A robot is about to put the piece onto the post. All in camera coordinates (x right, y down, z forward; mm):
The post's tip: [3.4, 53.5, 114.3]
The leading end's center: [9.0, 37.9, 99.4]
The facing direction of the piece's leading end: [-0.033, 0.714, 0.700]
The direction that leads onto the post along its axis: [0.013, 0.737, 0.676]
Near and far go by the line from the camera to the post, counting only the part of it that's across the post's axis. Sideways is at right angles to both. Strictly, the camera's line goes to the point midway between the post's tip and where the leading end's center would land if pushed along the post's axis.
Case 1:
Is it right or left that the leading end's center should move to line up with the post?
Left

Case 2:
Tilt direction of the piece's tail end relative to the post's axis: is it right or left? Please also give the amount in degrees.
3° right

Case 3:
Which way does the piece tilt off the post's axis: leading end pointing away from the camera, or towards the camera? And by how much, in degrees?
2° away
